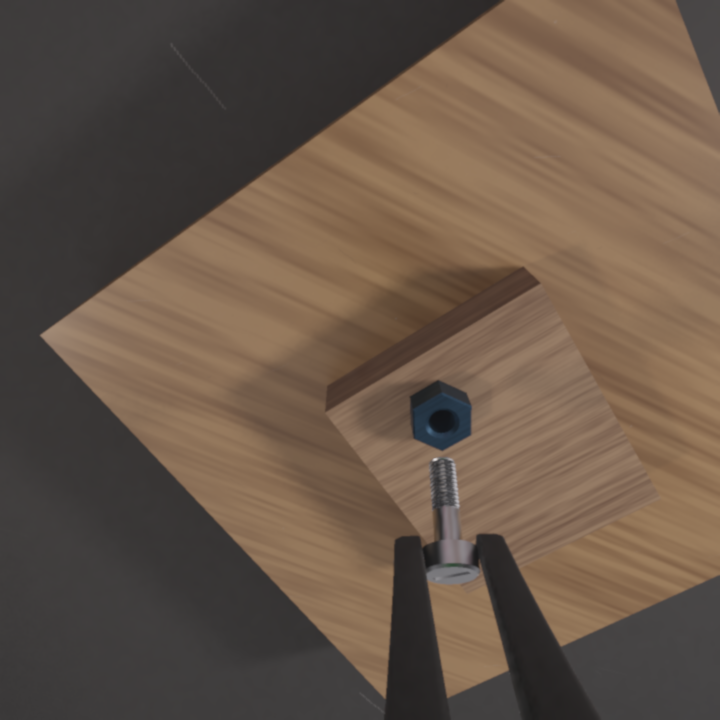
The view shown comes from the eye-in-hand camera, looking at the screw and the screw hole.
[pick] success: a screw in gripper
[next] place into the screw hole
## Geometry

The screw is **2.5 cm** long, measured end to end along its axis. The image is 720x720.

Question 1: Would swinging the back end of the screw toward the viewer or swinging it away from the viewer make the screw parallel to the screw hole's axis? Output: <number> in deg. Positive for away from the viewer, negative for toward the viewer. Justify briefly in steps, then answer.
If it were straight, the screw would be seen about 34° from end-on
It's seen about 62° from end-on
Its back end leans 62 - 34 = 28° away from the viewer, so its leading end points toward the viewer
Final answer: -28

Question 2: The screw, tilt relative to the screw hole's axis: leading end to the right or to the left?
right
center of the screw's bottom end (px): (441, 462)
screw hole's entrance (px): (442, 423)
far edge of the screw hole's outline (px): (445, 434)
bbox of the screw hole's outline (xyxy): [429, 411, 455, 435]
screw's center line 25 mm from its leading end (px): (451, 575)
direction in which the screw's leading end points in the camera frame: [0.01, -0.79, 0.62]
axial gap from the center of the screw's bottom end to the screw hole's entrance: 17.1 mm
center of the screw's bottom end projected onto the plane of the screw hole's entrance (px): (432, 424)
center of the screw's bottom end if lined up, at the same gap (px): (453, 461)
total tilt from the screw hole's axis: 28 degrees
